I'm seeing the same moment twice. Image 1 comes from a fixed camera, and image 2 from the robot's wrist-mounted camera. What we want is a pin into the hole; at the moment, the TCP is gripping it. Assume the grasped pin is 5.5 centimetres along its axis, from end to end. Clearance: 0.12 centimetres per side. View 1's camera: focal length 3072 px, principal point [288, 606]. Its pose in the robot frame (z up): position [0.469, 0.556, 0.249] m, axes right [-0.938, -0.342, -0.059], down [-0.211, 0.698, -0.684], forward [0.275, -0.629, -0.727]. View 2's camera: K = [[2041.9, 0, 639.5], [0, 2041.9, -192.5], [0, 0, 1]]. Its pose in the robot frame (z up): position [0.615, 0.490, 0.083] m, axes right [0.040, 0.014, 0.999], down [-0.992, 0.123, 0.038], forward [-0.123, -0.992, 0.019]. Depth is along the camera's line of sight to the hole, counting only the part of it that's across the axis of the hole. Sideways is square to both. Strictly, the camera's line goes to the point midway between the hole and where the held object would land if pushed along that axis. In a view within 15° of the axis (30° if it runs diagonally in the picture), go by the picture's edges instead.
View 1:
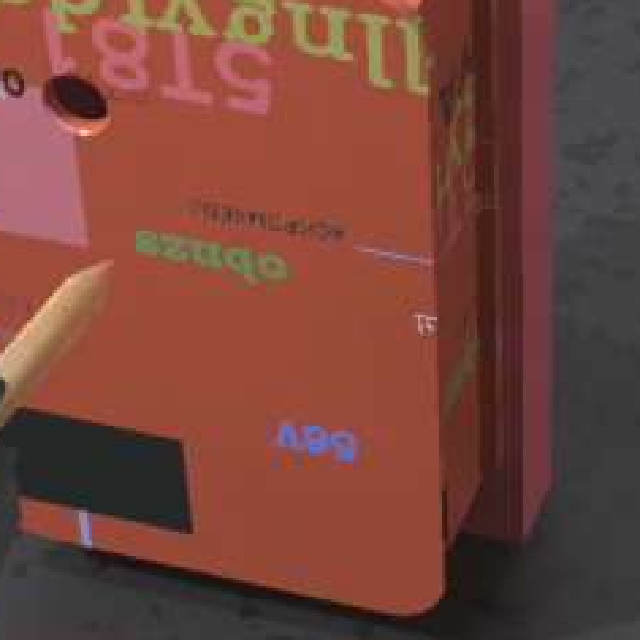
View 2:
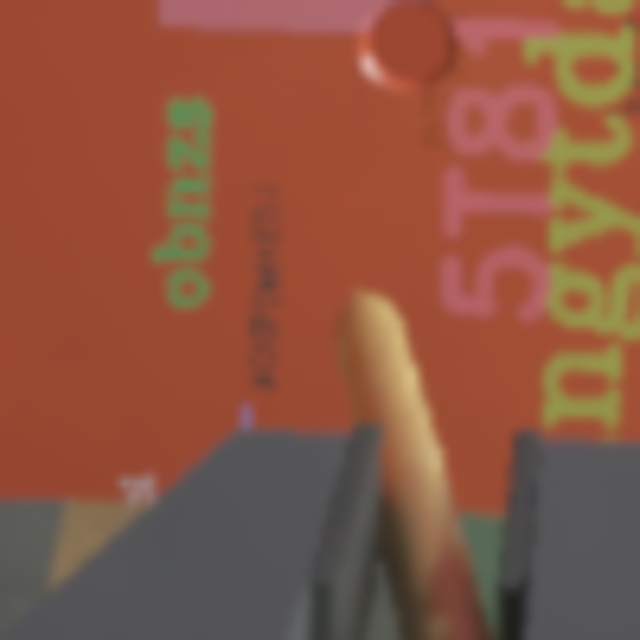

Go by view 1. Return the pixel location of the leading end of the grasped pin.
[110, 263]
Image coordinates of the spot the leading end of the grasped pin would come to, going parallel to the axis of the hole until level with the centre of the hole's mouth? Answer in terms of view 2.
[389, 197]
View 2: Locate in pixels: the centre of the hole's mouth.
[408, 44]
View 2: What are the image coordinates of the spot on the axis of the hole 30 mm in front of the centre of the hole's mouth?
[357, 167]
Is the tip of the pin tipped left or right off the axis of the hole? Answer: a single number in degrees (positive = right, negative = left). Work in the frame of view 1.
6
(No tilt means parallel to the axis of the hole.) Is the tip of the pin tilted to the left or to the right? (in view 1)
The tip is tilted to the right.
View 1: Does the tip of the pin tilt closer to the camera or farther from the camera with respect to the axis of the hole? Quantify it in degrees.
11° farther
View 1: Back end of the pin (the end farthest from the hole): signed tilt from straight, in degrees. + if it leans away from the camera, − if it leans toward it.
-11°
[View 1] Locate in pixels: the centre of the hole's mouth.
[75, 105]
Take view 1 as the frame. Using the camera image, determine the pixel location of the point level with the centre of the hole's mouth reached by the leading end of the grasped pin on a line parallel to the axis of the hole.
[188, 134]
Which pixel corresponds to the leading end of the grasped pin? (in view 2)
[356, 293]
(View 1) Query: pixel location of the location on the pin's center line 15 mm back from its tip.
[43, 341]
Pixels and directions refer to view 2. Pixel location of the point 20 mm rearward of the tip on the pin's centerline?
[391, 426]
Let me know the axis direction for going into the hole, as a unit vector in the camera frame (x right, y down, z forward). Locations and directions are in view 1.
[0.34, -0.70, 0.63]
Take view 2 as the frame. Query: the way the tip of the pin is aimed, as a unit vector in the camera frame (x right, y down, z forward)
[-0.23, -0.13, 0.96]
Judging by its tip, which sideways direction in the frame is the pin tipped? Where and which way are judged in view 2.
Left
